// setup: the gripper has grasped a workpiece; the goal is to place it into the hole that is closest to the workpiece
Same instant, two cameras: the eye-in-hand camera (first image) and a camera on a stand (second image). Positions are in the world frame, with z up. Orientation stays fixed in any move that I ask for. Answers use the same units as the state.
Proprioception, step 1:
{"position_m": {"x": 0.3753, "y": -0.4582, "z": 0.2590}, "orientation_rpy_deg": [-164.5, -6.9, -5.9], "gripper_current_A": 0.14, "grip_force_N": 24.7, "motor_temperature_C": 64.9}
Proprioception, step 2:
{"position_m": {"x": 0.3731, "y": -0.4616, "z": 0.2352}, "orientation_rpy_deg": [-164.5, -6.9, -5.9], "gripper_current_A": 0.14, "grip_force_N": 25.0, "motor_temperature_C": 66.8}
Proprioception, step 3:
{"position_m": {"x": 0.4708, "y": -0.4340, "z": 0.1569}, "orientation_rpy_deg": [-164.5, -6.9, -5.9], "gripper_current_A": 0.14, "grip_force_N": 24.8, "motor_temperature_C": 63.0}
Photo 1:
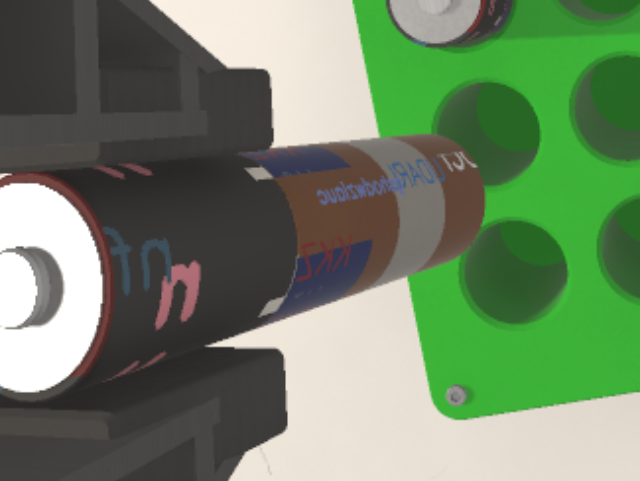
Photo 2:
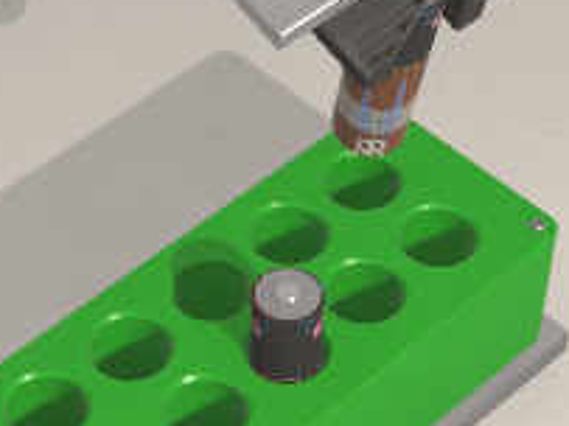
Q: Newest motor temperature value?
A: 63.0 C

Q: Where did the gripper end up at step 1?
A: {"x": 0.3753, "y": -0.4582, "z": 0.2590}

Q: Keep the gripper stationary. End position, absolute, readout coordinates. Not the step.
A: {"x": 0.4708, "y": -0.4340, "z": 0.1569}
